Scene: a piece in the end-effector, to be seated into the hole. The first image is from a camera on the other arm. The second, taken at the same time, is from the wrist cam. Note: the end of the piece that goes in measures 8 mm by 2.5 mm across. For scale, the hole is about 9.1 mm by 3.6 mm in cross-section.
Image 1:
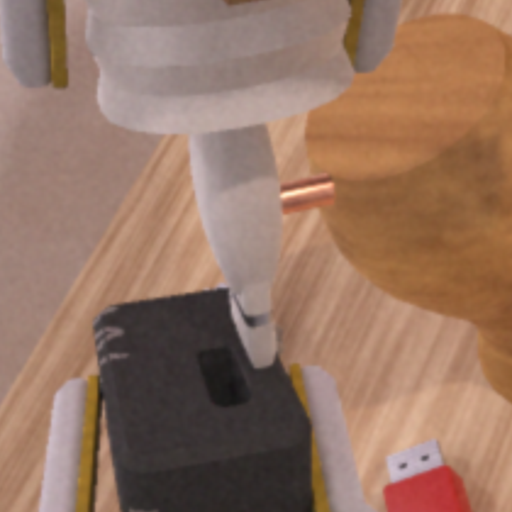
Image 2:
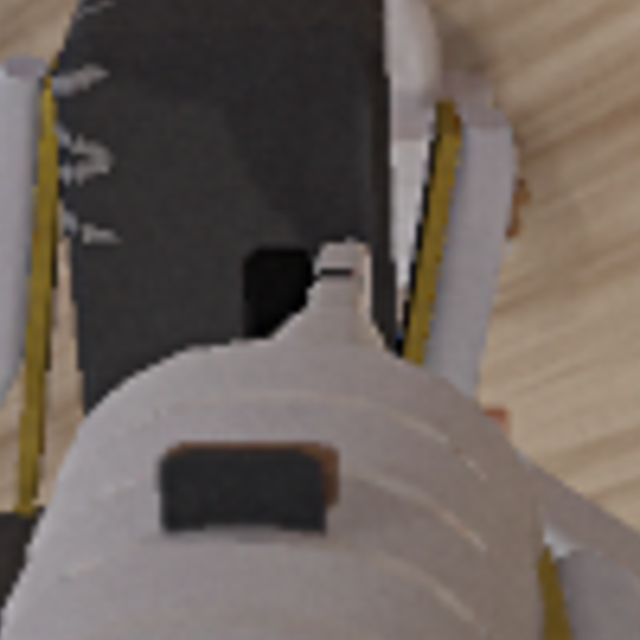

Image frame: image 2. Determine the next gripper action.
Tilt the piece's rear end 4 degrees to the right, pivoting on its tip. Shift the piece 4 mm to the left and 2 mm away from the viewer. Then guide it straight in.

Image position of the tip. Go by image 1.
[256, 349]

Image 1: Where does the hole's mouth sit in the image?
[223, 373]

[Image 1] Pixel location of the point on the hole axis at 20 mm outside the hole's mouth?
[211, 175]

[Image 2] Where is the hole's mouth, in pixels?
[281, 327]

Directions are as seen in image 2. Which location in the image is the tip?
[350, 295]

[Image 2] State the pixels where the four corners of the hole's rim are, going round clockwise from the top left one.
[241, 248], [312, 246], [319, 404], [250, 406]

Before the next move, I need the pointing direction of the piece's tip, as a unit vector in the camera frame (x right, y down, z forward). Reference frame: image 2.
[0.09, -0.39, 0.92]

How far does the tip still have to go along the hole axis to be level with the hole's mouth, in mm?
1 mm

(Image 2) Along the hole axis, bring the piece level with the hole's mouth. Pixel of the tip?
[350, 290]

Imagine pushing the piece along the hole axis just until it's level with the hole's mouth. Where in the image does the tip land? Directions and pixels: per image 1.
[256, 355]
